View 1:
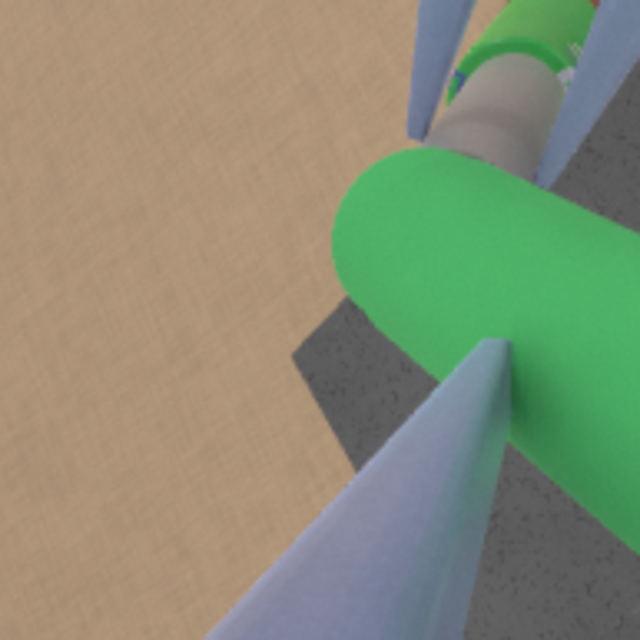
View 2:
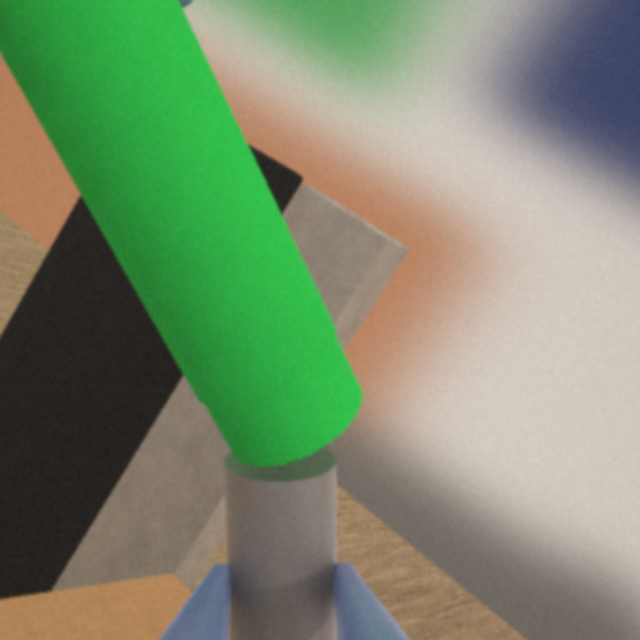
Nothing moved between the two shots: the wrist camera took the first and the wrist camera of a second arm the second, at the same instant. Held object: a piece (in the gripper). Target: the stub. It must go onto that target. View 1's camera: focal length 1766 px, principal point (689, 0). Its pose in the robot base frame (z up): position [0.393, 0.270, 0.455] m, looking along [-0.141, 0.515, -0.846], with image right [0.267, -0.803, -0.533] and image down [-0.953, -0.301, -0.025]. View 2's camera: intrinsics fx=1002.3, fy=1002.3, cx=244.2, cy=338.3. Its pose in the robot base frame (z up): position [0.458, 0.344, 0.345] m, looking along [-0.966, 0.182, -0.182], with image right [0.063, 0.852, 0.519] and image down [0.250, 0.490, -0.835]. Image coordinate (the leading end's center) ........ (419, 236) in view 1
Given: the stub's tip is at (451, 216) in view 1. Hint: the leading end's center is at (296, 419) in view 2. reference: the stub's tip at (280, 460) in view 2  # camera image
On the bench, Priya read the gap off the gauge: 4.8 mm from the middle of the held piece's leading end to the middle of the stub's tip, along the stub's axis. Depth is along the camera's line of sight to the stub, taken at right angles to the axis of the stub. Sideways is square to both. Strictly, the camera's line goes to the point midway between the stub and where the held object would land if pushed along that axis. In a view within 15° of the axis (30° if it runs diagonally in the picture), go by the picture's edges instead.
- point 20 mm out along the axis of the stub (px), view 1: (419, 272)
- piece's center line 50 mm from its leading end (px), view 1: (612, 361)
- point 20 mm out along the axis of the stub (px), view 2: (277, 307)
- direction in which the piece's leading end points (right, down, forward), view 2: [0.43, 0.80, 0.41]
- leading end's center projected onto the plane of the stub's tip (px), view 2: (296, 455)
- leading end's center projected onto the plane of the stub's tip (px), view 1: (427, 223)

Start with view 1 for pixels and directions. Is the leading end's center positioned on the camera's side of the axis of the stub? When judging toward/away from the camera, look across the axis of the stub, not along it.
no

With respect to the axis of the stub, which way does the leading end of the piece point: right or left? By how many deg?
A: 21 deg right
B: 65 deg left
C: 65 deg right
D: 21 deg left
D

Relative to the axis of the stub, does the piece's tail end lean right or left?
right

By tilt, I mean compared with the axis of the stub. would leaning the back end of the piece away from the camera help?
yes

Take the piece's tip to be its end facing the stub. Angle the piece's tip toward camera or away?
toward

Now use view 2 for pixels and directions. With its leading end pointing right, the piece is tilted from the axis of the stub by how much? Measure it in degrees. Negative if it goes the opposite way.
23

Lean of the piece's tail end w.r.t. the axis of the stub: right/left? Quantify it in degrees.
left, 23 deg
